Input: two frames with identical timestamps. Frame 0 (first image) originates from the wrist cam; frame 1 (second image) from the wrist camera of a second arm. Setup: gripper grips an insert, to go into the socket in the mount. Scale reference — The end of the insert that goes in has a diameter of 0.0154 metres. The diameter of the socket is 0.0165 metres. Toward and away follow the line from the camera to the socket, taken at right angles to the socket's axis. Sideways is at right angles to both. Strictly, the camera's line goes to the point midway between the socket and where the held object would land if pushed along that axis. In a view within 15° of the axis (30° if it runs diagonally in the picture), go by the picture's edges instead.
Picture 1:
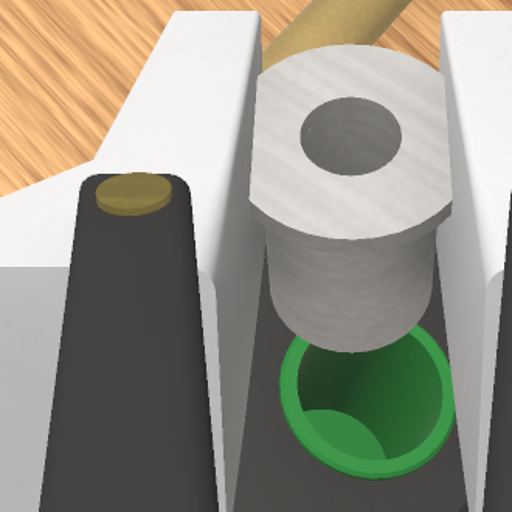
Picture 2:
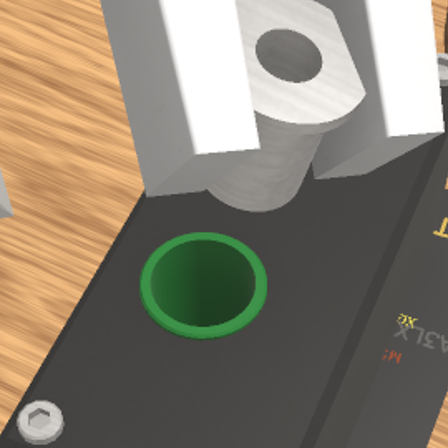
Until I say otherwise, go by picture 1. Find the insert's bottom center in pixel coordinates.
(350, 280)
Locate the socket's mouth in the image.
(370, 386)
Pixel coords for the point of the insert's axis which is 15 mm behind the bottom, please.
(350, 183)
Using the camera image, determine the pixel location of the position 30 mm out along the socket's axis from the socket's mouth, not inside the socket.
(438, 259)
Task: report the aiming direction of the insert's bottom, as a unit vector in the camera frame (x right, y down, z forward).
[0.00, 0.68, 0.73]
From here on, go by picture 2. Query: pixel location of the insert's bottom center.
(248, 165)
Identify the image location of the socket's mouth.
(203, 282)
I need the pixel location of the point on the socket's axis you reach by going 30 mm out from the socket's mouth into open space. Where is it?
(197, 152)
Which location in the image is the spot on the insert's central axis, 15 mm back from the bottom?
(275, 91)
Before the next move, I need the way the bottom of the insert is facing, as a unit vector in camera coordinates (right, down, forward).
[-0.25, 0.43, 0.87]
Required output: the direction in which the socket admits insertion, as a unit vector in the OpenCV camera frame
[-0.03, 0.48, 0.88]
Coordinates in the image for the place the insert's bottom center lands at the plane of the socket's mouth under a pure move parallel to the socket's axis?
(246, 269)
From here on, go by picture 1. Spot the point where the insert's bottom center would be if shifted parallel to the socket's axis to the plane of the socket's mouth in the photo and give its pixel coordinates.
(306, 383)
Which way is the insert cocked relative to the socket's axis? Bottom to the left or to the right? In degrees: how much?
right, 13°
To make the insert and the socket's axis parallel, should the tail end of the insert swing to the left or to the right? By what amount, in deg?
right, 13°
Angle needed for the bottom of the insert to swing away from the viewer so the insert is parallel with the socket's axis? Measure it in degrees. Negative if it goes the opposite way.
1
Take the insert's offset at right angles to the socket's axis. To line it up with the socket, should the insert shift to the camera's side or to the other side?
the other side
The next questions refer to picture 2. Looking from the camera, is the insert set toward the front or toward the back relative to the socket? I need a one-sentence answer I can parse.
It is set toward the back.
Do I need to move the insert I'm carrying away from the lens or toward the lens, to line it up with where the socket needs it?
I need to move it toward the lens.
